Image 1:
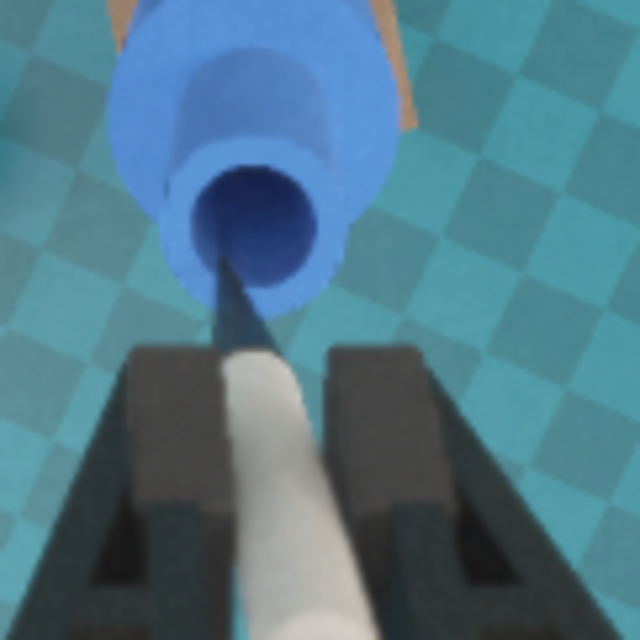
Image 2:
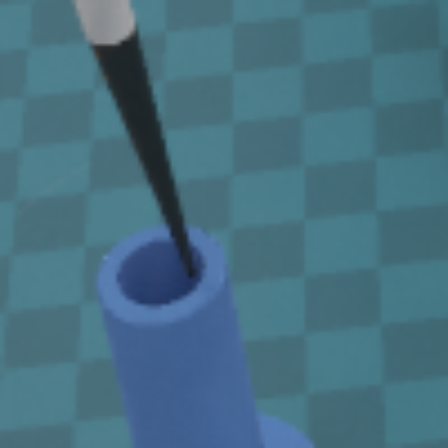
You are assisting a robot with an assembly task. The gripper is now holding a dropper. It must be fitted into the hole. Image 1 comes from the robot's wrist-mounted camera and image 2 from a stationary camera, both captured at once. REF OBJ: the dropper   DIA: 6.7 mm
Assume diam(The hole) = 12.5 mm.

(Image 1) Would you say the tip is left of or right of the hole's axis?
left

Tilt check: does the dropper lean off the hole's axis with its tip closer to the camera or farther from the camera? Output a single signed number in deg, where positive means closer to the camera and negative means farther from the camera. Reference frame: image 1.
-4

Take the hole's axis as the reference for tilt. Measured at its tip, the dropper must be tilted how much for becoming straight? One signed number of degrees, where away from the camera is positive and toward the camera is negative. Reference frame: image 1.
-4°

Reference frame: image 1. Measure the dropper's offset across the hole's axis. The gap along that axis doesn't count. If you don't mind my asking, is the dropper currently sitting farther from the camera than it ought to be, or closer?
farther

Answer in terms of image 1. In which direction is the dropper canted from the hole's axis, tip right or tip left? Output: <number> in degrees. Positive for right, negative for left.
-4

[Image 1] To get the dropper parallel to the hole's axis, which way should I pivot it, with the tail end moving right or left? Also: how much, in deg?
left, 4°

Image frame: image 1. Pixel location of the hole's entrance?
(253, 226)

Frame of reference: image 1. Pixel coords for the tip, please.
(222, 263)

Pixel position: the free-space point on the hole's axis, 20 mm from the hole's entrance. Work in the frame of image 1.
(253, 286)

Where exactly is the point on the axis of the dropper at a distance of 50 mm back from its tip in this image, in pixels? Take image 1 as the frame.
(256, 404)

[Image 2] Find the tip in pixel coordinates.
(192, 273)

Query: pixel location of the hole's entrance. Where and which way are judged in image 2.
(161, 272)

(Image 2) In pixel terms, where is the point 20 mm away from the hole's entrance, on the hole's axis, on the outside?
(139, 172)

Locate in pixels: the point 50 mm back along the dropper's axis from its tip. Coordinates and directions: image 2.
(105, 12)

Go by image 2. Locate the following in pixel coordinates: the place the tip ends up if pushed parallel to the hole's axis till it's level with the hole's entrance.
(192, 274)

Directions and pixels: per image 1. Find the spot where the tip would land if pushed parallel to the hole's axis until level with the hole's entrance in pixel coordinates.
(222, 262)
